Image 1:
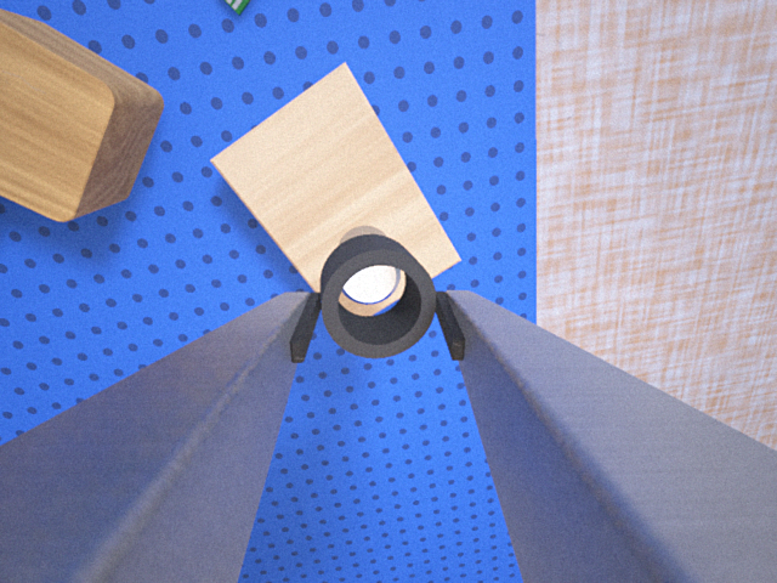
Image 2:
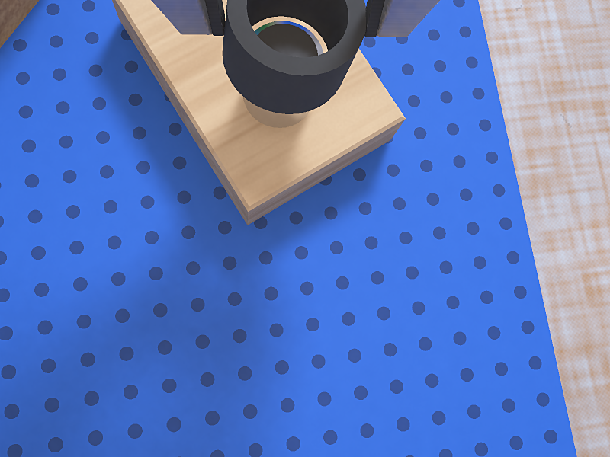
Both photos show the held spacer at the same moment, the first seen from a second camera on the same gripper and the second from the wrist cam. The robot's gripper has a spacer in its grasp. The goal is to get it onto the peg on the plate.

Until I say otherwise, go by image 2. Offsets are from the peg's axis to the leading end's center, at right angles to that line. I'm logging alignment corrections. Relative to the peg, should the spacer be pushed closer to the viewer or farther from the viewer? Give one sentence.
It should be pushed farther from the viewer.
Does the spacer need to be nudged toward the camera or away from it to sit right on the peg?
Away from it
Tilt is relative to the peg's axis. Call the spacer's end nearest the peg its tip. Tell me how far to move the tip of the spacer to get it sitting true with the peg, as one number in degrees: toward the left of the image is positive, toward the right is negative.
-4°
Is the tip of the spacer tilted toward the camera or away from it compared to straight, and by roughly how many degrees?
Toward the camera, 4°
